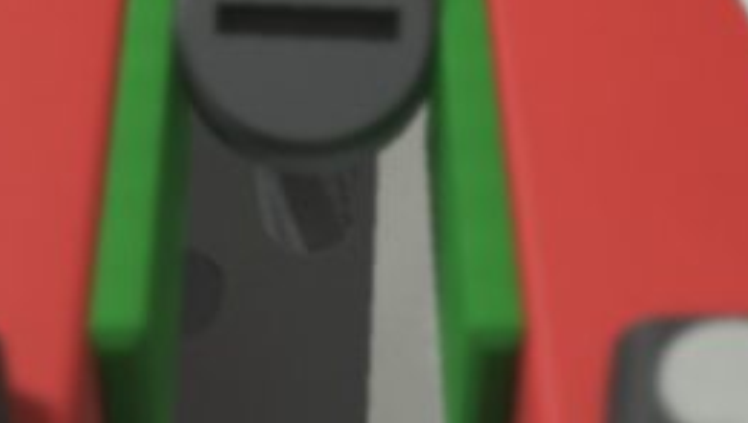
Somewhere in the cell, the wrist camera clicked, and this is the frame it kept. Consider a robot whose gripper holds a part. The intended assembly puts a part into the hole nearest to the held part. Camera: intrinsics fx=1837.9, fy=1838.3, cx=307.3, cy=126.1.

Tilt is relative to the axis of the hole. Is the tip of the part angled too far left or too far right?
Too far right
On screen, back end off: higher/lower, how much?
Higher, 3°
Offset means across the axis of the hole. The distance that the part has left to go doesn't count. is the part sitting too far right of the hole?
yes
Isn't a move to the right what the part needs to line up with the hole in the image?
No
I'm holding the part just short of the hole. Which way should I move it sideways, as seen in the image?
Left.
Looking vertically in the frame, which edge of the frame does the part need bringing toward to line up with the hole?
The bottom edge
